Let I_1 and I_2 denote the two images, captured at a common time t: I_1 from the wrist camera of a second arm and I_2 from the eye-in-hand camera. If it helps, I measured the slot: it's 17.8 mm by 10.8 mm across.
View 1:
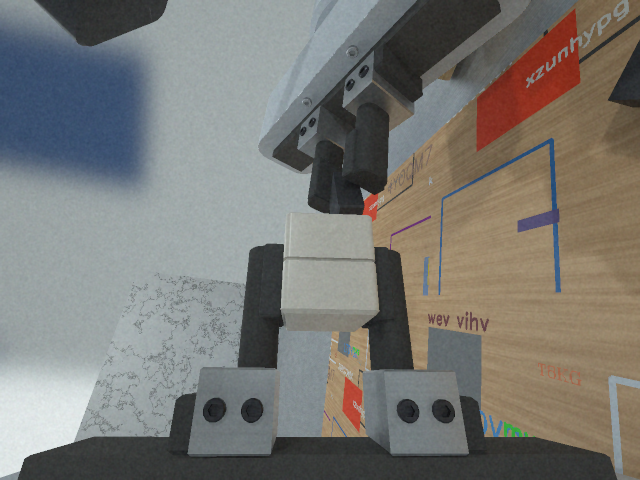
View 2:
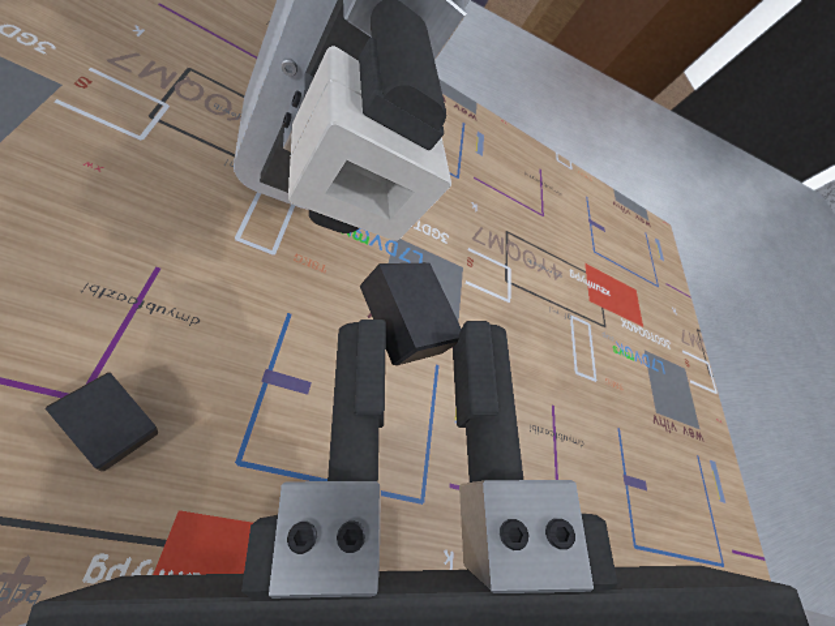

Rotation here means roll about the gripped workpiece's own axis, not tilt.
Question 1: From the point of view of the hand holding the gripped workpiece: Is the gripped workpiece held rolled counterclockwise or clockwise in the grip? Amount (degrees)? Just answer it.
clockwise, 34°

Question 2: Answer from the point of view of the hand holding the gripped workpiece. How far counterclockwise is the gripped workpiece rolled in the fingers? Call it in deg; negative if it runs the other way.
-34

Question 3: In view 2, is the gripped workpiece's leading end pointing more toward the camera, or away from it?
away

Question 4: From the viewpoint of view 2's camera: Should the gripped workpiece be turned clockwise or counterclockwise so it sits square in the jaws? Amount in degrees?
counterclockwise, 34°

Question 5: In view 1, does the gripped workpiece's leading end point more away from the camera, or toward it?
toward
